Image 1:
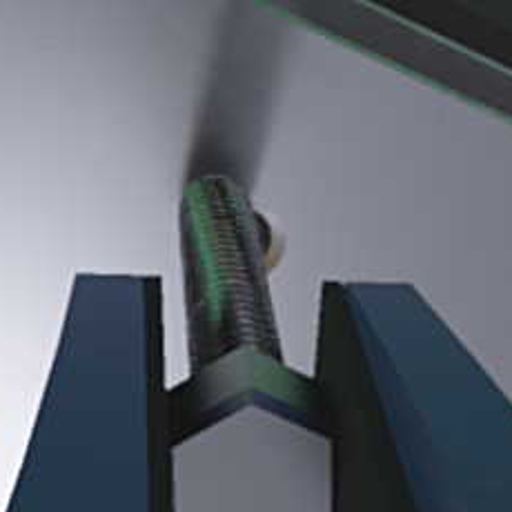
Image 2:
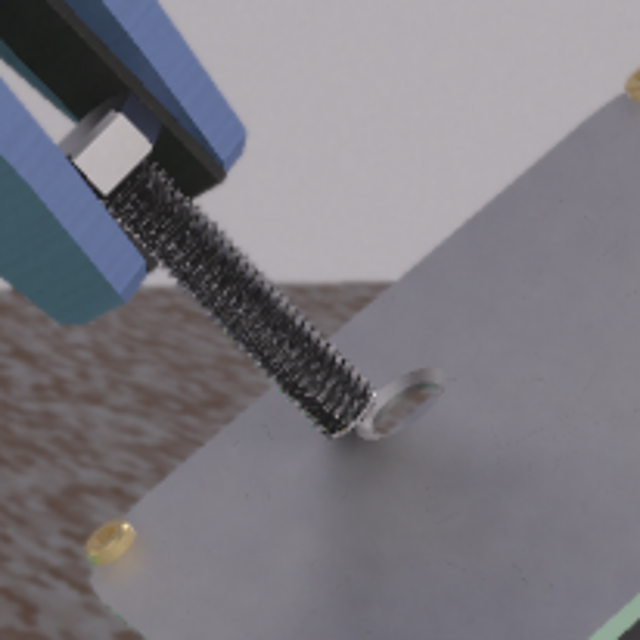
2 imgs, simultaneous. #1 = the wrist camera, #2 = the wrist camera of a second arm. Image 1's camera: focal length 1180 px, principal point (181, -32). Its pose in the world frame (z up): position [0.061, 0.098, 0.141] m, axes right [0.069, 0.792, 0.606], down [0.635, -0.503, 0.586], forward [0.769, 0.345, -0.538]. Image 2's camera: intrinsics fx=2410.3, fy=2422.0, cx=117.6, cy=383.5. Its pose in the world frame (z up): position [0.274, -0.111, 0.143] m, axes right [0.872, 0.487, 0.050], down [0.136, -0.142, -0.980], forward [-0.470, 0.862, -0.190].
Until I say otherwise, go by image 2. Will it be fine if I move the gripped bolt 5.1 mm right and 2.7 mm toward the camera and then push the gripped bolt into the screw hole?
No. Swing the gripped bolt's rear end 8 degrees right and 7 degrees toward the camera, pivoting on its tip. Then make that move, and guide it straight in.
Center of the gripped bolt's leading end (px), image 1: (214, 208)
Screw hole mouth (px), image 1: (232, 244)
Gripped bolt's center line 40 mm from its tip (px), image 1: (248, 451)
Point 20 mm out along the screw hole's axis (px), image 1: (254, 380)
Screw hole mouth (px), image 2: (400, 402)
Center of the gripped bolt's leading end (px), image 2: (352, 415)
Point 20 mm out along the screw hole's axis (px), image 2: (302, 262)
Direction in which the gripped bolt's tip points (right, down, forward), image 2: [0.69, 0.69, 0.22]
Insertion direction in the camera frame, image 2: [0.56, 0.75, 0.36]
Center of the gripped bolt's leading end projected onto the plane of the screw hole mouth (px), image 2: (356, 421)
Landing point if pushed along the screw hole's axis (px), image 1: (214, 203)
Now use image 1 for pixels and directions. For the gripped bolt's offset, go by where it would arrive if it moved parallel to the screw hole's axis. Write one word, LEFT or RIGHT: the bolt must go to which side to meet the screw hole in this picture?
RIGHT
